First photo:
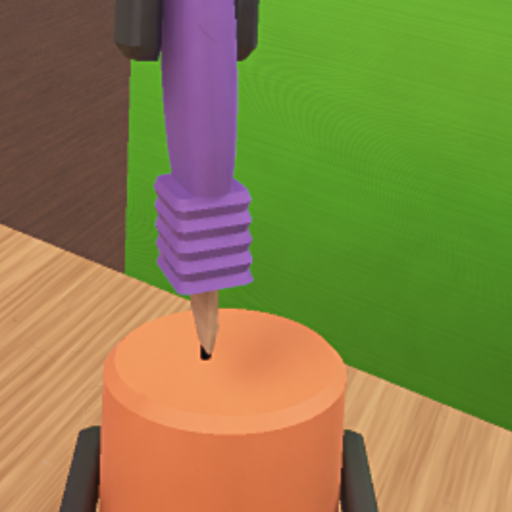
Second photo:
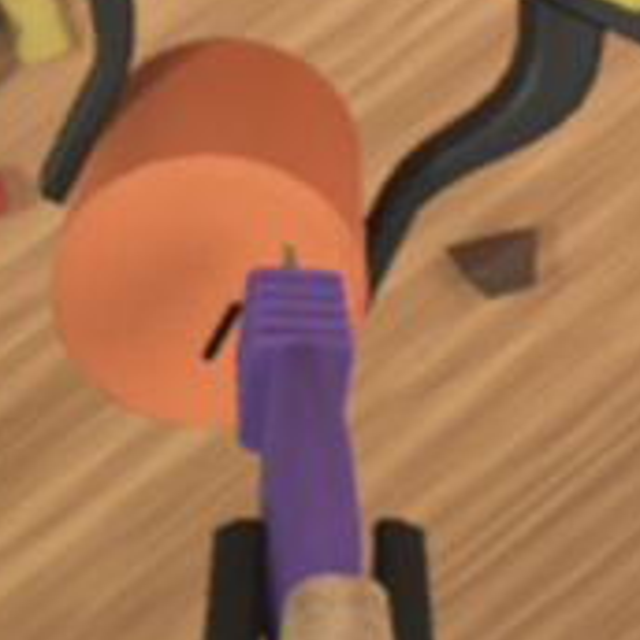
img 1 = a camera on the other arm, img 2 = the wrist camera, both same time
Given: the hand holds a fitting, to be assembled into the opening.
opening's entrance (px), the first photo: [206, 346]
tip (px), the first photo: [205, 345]
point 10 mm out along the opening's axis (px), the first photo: [208, 286]
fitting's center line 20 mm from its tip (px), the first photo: [201, 206]
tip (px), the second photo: [284, 262]
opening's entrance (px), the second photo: [222, 331]
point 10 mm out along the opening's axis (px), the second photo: [216, 386]
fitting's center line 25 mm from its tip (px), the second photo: [296, 413]
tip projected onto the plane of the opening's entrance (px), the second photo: [285, 219]
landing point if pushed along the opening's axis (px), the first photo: [202, 403]
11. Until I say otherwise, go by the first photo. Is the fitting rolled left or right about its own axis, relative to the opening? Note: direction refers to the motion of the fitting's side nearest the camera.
right
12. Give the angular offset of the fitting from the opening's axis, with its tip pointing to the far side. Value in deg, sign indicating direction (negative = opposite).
2
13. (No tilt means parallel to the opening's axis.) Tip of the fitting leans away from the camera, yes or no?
Yes
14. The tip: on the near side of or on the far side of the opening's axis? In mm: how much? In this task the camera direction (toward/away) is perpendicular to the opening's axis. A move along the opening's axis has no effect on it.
17.2 mm to the near side
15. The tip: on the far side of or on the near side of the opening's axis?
near side
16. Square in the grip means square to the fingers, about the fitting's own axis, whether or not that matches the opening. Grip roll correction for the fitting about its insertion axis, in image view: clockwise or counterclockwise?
counterclockwise
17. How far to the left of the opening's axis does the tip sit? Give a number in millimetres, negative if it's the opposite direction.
0.1
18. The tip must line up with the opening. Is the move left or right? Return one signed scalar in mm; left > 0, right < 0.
-0.1
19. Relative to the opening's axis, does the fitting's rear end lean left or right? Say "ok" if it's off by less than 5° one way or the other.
ok
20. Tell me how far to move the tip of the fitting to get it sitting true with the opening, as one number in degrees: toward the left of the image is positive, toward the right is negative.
4°
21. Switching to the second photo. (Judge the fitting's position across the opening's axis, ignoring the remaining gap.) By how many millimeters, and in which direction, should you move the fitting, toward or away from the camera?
15.9 mm away from the camera
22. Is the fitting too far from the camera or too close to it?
Too close to the camera, by 15.9 mm.
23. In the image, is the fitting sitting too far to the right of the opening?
Yes
